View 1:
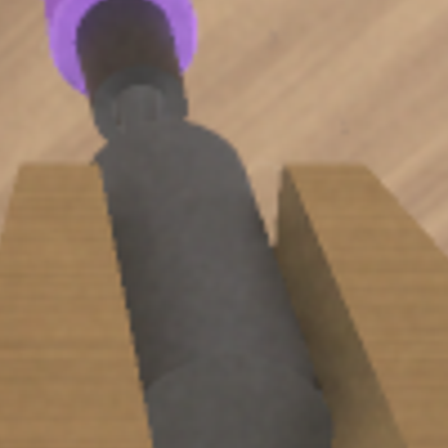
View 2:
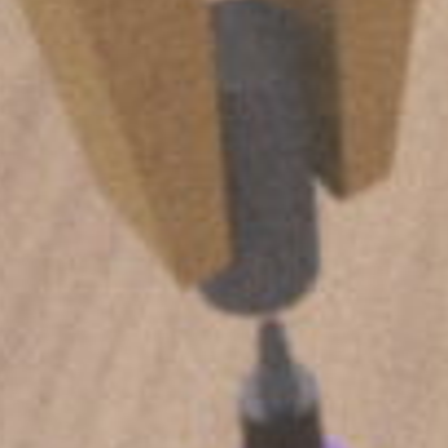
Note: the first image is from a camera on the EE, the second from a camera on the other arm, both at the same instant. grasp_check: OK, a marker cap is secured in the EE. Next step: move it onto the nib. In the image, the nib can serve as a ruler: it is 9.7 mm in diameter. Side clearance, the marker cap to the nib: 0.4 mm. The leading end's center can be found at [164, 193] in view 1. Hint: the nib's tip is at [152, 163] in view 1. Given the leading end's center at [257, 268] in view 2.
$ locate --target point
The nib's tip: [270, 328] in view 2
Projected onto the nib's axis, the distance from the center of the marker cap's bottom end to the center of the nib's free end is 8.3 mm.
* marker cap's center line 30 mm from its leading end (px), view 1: [219, 414]
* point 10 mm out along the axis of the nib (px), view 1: [165, 221]
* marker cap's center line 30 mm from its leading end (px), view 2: [236, 67]
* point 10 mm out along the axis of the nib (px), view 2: [264, 267]
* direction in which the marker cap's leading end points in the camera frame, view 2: [-0.05, 0.77, 0.63]
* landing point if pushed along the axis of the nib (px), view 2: [263, 319]
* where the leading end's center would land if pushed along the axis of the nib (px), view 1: [153, 146]
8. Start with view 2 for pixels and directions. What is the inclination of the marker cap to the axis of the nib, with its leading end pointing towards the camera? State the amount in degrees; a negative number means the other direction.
0
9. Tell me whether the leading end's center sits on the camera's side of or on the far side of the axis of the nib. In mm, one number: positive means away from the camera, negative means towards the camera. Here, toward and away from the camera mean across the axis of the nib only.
1.4
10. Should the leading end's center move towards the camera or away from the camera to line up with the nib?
towards
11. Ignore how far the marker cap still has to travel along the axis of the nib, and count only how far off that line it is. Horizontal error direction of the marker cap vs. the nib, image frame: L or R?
L
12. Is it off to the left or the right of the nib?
left
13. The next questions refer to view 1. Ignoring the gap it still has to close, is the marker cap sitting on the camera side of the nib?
Yes
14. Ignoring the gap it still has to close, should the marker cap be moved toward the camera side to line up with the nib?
No
